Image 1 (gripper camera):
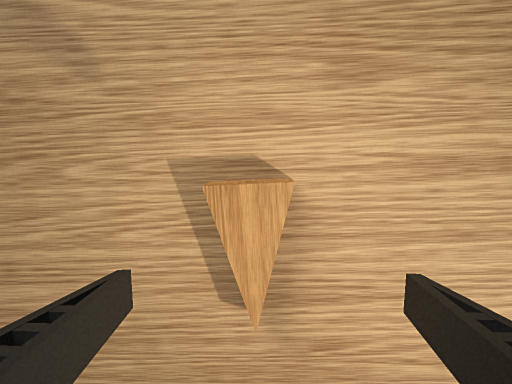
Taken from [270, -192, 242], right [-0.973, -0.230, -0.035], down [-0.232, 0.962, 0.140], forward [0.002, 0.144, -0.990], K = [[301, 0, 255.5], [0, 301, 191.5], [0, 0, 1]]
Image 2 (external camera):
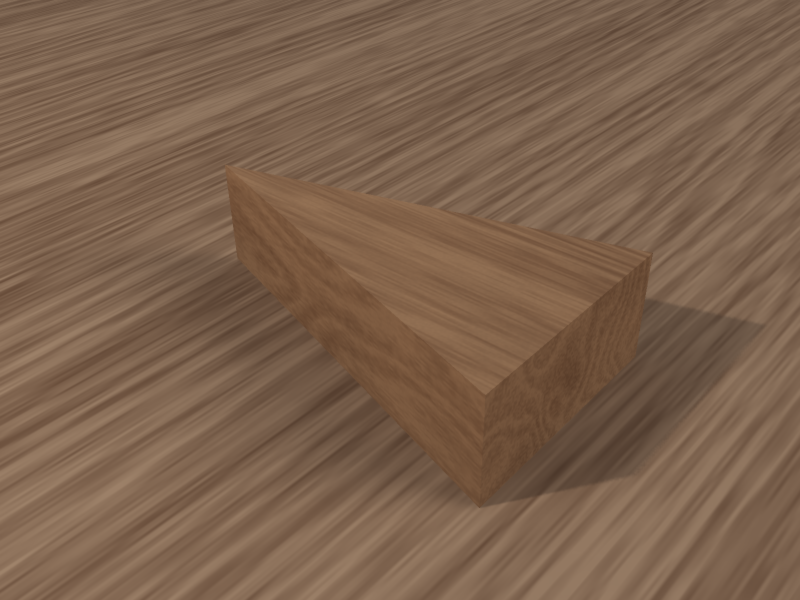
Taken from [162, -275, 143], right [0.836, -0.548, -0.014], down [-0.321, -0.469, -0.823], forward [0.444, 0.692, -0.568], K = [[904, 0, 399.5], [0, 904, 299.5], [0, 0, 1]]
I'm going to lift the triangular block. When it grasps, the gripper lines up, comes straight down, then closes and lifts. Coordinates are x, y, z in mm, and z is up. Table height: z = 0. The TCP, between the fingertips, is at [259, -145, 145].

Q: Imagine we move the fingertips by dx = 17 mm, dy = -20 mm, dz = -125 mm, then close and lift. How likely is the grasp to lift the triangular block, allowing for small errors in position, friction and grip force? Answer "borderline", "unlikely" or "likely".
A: likely

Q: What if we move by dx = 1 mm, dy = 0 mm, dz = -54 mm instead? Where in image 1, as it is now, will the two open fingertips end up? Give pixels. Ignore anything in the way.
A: [176, 241] and [355, 243]

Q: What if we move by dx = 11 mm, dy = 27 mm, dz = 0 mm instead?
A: [89, 350] and [351, 356]

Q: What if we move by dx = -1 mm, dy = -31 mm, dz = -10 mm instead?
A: [161, 198] and [420, 200]

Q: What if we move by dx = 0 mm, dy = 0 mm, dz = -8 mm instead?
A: [141, 278] and [394, 282]

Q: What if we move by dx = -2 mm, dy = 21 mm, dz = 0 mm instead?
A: [127, 344] and [391, 349]

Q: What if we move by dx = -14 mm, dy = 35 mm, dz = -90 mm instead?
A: [203, 280] and [346, 282]

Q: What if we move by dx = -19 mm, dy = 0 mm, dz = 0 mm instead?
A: [184, 302] and [458, 307]

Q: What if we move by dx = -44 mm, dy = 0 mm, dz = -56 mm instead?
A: [259, 259] and [438, 261]
